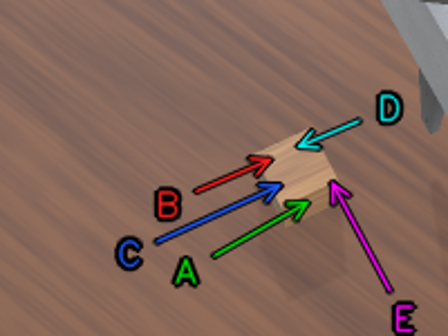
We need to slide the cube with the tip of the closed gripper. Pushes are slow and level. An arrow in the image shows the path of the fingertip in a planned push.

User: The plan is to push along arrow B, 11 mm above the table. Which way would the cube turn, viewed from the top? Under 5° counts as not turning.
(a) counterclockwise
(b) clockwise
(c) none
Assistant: b
